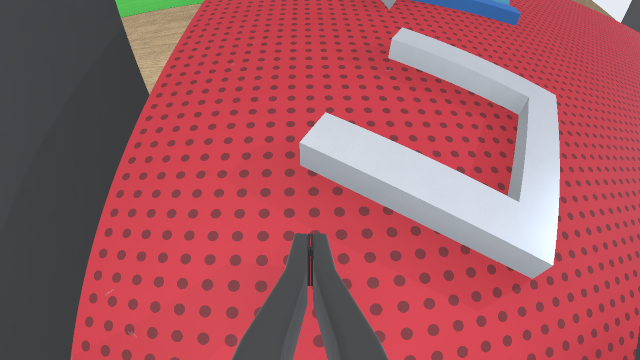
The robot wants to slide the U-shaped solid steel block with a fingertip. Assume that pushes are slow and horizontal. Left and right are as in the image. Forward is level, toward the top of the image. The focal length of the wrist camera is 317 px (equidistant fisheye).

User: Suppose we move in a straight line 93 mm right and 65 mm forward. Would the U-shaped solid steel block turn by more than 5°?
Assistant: No.

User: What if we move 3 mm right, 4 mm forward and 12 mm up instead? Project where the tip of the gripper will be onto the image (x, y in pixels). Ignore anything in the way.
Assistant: (318, 232)

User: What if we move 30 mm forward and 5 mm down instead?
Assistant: (311, 200)
